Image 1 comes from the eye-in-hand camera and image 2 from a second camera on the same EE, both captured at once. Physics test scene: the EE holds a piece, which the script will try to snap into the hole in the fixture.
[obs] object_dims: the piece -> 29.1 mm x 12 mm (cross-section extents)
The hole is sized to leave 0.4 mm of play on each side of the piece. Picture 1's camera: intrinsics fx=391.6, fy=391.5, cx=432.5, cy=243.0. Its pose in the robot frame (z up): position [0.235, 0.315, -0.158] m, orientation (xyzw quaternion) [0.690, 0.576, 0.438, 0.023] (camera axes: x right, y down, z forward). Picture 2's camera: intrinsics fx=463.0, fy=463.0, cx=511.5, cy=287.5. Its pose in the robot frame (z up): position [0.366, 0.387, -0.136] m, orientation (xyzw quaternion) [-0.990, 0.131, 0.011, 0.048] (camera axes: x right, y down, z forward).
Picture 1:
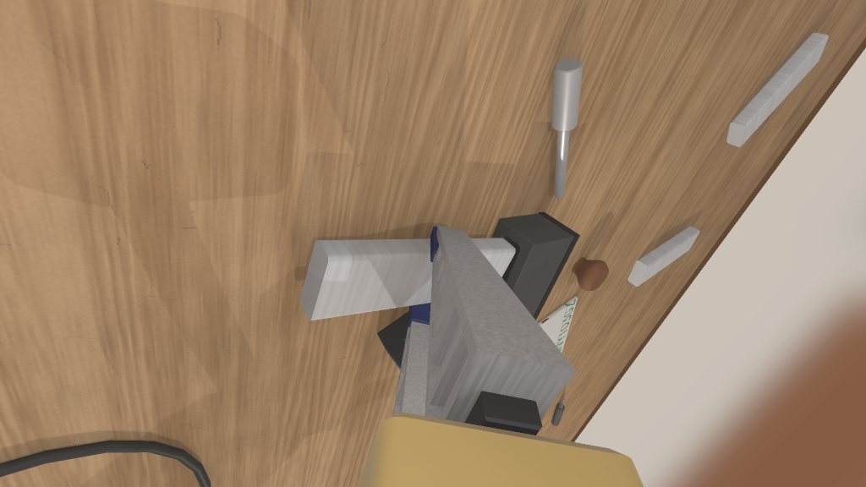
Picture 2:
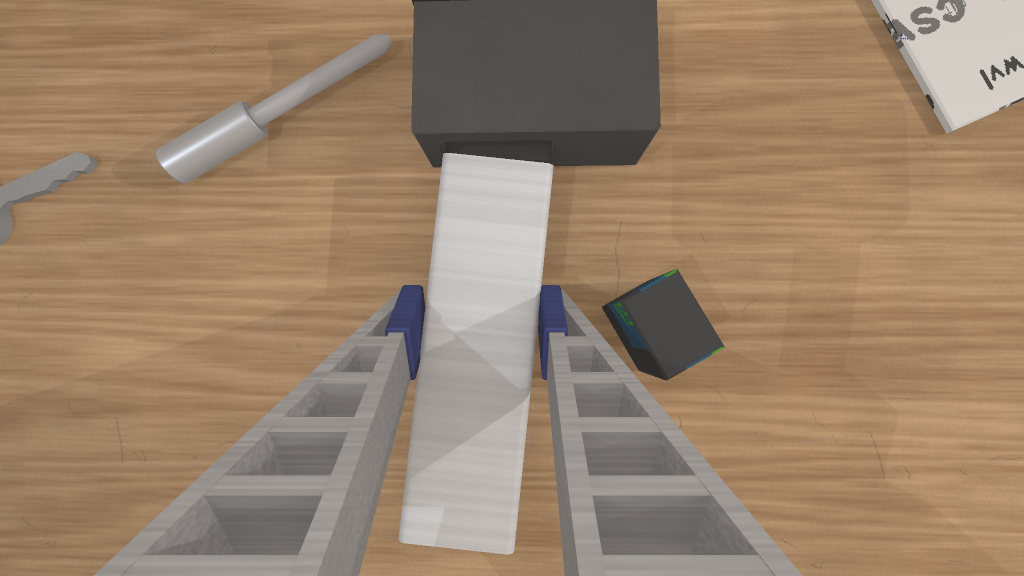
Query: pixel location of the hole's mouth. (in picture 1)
(501, 264)
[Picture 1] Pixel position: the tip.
(496, 266)
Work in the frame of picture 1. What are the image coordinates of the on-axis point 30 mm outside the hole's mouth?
(459, 274)
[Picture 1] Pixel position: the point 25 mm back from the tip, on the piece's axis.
(461, 269)
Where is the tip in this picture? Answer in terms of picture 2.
(498, 165)
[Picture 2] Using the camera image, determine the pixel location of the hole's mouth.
(497, 151)
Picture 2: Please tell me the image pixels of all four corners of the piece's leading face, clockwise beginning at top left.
(441, 152), (554, 163), (550, 177), (448, 166)
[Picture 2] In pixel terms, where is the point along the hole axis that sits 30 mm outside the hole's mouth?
(497, 260)
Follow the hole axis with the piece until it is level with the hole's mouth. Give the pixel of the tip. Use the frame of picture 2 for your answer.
(498, 151)
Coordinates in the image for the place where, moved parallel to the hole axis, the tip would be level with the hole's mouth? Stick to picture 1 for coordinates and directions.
(501, 265)
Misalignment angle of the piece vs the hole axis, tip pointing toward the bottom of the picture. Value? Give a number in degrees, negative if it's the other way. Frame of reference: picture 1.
+6
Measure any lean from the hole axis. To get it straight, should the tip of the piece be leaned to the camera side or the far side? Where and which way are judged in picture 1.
Lean it 3° to the camera side.
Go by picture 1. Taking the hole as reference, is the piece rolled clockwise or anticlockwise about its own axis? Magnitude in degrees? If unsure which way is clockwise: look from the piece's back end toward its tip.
2 degrees clockwise
